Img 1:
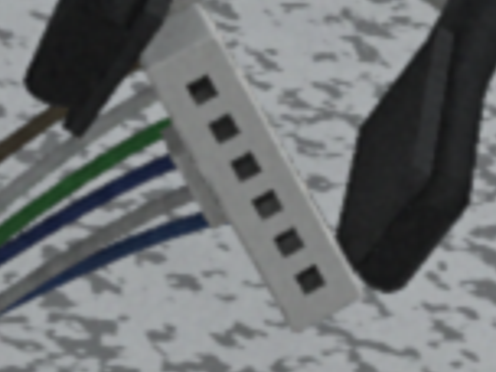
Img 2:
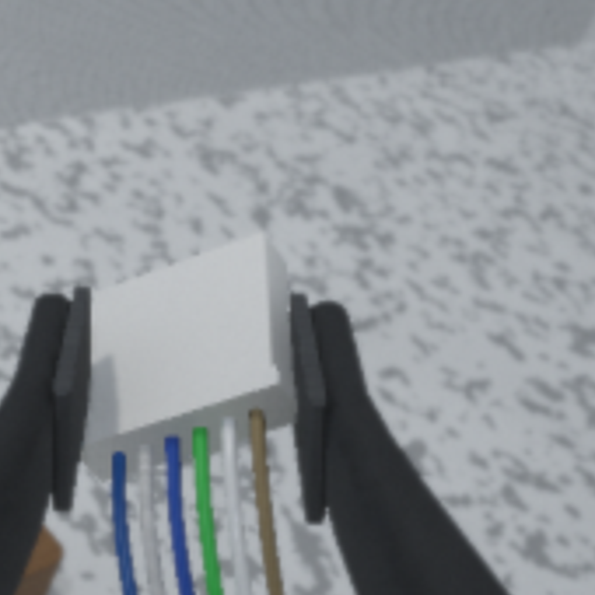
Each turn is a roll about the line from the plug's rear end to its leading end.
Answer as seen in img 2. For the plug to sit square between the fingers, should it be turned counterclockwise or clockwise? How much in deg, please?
30 degrees clockwise

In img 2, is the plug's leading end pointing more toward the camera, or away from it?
Away
